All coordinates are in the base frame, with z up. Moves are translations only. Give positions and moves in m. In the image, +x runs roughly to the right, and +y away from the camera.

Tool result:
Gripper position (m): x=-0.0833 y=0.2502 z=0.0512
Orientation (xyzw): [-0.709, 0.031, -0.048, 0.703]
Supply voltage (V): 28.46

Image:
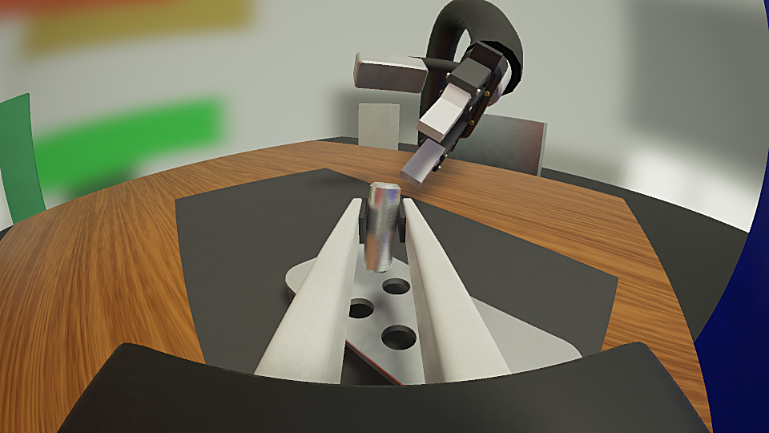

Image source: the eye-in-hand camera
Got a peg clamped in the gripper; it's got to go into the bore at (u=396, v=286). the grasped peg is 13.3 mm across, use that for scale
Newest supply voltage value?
28.46 V
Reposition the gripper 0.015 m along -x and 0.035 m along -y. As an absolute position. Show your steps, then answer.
Now at x=-0.0833 y=0.2502 z=0.0512
Move by x=-0.0150 y=-0.0350 z=0.0000
x: -0.0833 - 0.0150 = -0.0983
y: 0.2502 - 0.0350 = 0.2152
z: 0.0512 + 0.0000 = 0.0512
Answer: x=-0.0983 y=0.2152 z=0.0512
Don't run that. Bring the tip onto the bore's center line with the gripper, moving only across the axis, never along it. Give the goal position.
x=-0.0738 y=0.2495 z=0.0512
